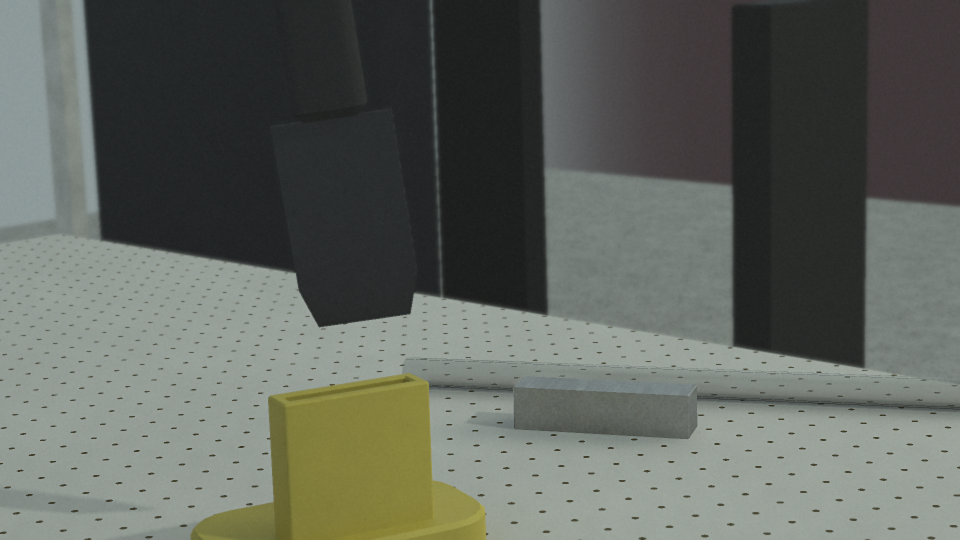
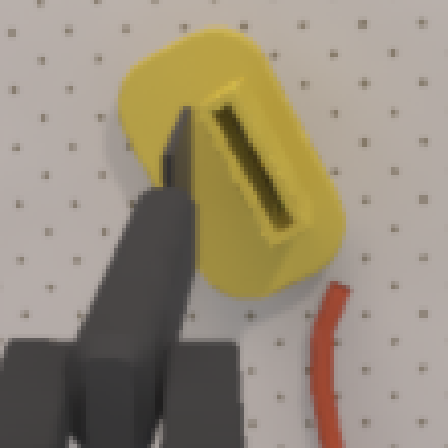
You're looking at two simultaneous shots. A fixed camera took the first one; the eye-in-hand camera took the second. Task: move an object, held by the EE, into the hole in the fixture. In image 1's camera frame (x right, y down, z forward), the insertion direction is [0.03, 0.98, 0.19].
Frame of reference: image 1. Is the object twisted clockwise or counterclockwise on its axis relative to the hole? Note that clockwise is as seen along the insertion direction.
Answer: clockwise
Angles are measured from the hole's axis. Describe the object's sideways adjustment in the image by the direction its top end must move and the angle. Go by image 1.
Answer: Right, 7°
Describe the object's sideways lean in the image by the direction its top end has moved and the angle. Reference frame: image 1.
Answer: Left, 7°
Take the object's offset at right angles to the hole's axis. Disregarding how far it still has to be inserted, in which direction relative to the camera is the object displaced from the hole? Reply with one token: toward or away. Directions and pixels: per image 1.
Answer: away
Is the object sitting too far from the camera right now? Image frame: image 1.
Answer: Yes
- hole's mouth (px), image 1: (349, 388)
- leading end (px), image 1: (364, 320)
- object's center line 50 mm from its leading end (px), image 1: (323, 71)
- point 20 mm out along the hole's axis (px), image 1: (344, 287)
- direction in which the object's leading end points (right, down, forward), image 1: [0.15, 0.97, 0.21]
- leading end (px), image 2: (191, 161)
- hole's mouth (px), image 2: (253, 169)
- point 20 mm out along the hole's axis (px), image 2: (246, 186)
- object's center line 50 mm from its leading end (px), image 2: (161, 251)
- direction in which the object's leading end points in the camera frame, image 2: [0.08, -0.19, 0.98]
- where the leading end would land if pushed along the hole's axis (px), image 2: (197, 153)
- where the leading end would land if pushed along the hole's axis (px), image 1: (367, 374)
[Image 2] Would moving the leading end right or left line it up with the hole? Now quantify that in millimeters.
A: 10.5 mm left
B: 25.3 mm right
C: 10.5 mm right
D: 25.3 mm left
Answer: C
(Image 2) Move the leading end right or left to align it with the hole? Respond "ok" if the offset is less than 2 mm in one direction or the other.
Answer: right
